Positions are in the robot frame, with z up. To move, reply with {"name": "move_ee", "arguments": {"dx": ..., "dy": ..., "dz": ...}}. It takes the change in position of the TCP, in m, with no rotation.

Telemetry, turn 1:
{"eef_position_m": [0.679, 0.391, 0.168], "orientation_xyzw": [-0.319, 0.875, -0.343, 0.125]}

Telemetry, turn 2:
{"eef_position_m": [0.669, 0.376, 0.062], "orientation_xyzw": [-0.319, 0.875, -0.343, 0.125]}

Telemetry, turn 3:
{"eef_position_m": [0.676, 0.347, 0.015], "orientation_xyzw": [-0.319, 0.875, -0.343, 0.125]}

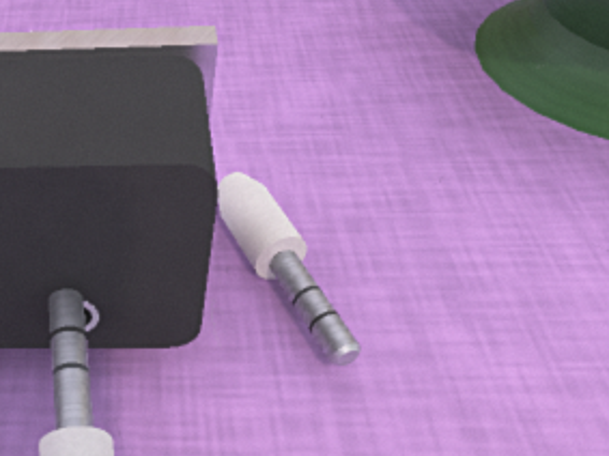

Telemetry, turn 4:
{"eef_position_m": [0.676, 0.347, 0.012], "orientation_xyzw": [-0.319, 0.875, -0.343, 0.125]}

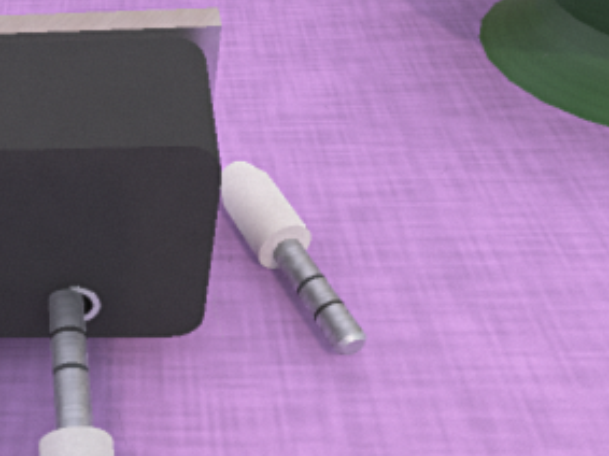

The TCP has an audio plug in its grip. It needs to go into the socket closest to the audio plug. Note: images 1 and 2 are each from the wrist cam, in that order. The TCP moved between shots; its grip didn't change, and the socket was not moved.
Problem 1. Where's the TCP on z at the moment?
0.012
